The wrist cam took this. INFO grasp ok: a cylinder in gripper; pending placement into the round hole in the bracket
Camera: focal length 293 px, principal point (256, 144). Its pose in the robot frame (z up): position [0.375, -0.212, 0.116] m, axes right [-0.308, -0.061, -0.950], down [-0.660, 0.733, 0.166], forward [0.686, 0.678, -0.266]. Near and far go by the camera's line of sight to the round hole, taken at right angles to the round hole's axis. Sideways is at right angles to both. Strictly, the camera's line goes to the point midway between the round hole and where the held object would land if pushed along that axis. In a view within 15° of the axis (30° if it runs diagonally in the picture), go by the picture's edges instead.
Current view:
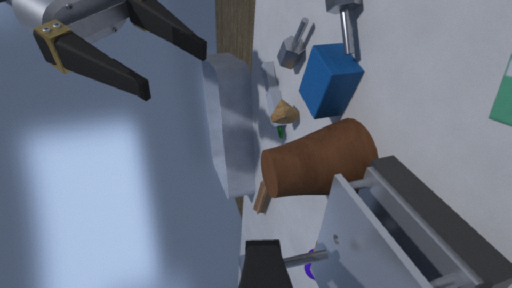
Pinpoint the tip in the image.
(326, 254)

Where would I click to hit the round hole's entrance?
(336, 239)

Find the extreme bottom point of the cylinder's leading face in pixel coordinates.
(328, 259)

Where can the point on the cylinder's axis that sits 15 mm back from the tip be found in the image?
(299, 260)

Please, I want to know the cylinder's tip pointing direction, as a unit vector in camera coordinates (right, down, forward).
[0.98, -0.19, 0.07]

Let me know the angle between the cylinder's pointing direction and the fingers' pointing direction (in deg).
83

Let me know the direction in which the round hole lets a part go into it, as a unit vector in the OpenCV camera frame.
[0.95, -0.17, 0.27]

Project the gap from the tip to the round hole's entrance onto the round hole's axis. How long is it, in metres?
0.0089 m

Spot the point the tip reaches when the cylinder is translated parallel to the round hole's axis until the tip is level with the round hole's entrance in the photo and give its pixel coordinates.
(340, 249)

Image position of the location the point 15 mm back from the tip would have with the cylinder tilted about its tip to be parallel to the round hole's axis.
(301, 261)

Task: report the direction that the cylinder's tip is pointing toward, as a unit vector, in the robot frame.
[-0.13, -0.15, -0.98]

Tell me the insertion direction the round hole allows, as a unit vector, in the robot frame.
[0.00, 0.00, -1.00]

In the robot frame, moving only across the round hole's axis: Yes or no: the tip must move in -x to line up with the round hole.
no

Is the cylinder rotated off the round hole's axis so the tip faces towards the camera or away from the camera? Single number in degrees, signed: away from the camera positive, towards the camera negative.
-11

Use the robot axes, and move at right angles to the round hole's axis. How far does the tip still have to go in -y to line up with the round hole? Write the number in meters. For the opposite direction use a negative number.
0.0013

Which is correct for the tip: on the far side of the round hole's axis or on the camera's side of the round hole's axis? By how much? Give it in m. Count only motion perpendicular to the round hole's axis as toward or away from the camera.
0.0009 m to the camera's side
